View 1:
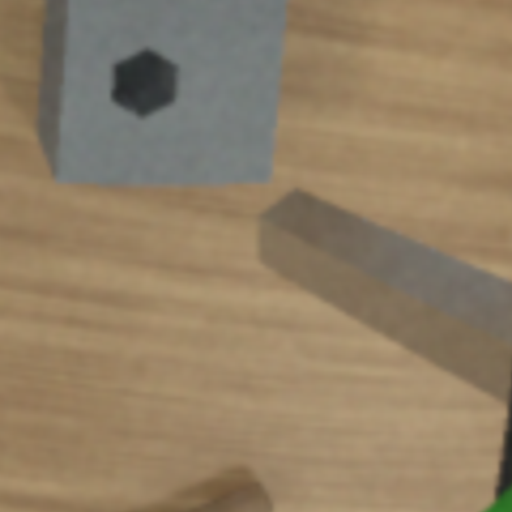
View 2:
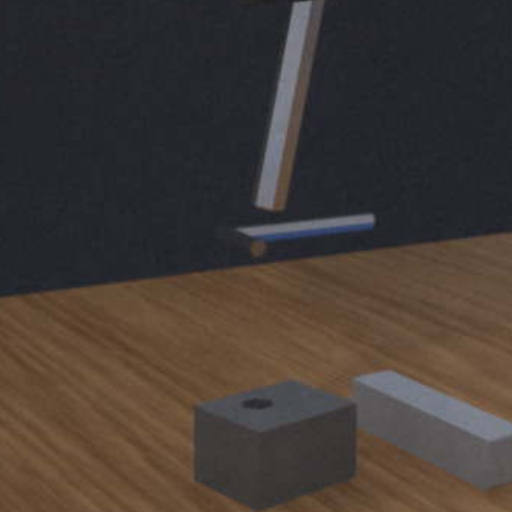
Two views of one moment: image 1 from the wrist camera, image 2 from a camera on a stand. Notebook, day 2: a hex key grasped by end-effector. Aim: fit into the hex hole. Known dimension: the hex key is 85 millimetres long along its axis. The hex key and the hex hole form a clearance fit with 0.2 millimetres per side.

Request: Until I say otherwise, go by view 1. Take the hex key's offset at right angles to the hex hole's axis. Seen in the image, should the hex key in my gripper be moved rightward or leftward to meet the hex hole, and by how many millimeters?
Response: Leftward, 3.6 mm

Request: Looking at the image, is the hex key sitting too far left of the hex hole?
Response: No

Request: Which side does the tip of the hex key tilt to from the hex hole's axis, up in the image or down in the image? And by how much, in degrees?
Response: Down, 7°

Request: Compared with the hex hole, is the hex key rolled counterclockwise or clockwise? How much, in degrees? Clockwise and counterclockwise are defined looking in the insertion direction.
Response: Counterclockwise, 4°

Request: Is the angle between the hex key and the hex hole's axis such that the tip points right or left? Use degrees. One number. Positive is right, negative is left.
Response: -8

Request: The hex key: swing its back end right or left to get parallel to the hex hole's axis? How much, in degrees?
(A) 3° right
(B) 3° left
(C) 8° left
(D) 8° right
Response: C
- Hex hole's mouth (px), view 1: x=144, y=83
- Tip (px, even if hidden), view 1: x=295, y=232
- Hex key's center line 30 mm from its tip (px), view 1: x=461, y=316
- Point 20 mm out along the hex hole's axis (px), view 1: x=178, y=129
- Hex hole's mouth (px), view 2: x=257, y=403
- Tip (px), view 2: x=267, y=207
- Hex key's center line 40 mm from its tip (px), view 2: x=296, y=53
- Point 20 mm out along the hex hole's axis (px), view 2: x=257, y=331
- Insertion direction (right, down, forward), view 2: [-0.04, 0.98, 0.21]
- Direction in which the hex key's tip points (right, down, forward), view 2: [-0.21, 0.96, 0.20]
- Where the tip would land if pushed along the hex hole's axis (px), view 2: x=266, y=407
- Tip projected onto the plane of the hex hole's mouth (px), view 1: x=173, y=83

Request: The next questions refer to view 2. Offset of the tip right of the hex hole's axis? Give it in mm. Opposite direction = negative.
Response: 2.3

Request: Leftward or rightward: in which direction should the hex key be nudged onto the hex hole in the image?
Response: Leftward

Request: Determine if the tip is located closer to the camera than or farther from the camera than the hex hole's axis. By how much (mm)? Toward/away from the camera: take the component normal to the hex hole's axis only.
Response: Closer, 2.7 mm

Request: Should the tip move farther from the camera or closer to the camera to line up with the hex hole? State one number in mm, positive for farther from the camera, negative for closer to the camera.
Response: 2.7
